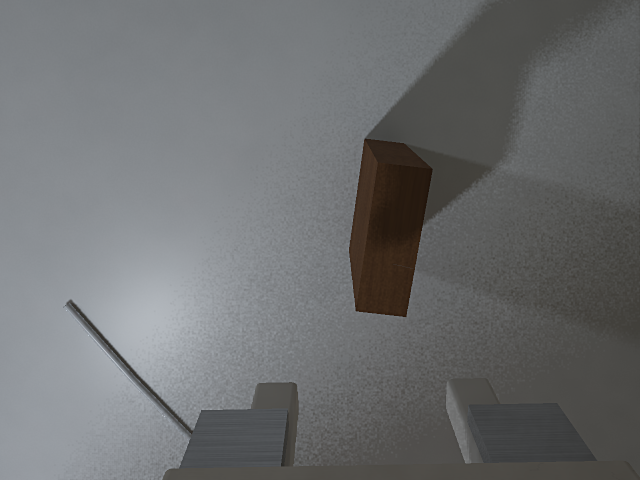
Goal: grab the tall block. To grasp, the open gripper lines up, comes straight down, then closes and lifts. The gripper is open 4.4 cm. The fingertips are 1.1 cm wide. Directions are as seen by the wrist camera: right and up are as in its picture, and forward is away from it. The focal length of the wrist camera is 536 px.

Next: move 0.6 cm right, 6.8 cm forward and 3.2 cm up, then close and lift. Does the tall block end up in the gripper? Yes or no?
Yes
